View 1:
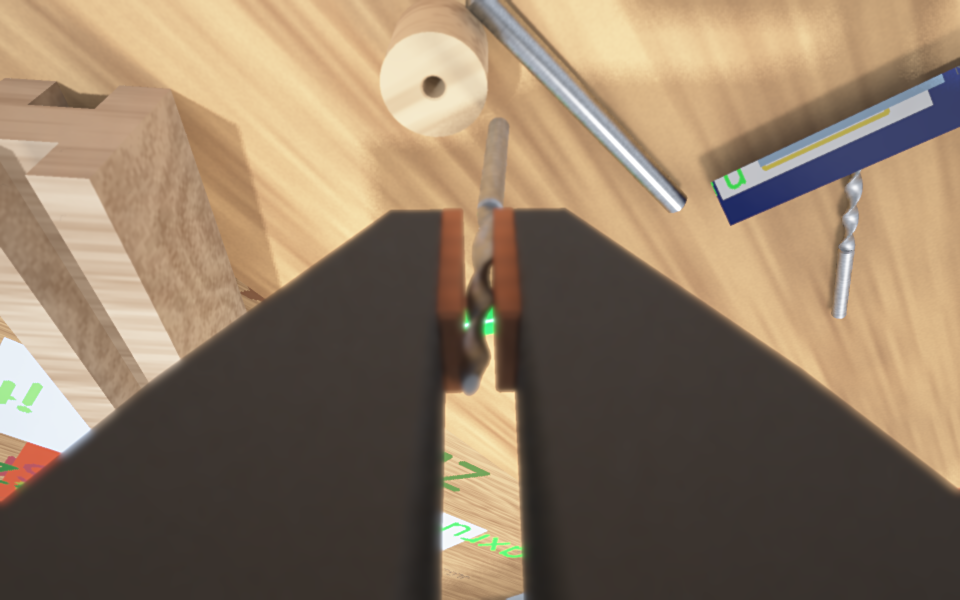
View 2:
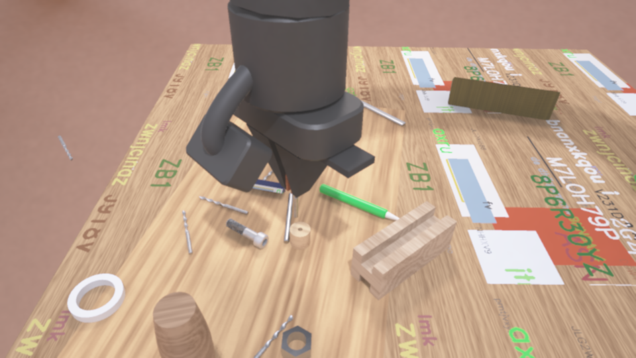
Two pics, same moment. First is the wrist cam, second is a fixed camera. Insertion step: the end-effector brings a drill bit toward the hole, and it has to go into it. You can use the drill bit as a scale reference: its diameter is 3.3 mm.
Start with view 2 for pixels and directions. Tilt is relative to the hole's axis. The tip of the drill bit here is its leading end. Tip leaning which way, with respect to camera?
Away from the camera.

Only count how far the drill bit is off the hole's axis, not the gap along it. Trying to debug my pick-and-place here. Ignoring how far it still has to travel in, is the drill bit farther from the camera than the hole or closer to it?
Farther

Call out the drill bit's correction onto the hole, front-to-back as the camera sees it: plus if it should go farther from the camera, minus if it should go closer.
-10.9 mm
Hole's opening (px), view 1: (433, 87)
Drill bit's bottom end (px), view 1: (499, 126)
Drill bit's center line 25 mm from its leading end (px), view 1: (489, 218)
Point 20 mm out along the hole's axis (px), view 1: (422, 154)
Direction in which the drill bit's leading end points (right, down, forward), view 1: [0.07, -0.70, 0.71]
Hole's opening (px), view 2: (300, 229)
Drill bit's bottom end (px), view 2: (296, 216)
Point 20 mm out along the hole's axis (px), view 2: (299, 211)
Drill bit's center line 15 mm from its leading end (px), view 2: (296, 204)
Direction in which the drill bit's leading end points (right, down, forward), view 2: [-0.03, 0.75, 0.66]
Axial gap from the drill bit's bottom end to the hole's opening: 3.5 mm
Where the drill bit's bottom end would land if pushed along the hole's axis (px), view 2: (296, 219)
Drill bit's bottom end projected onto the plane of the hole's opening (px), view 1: (498, 115)

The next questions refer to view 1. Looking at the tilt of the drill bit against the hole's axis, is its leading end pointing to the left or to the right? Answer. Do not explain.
Right
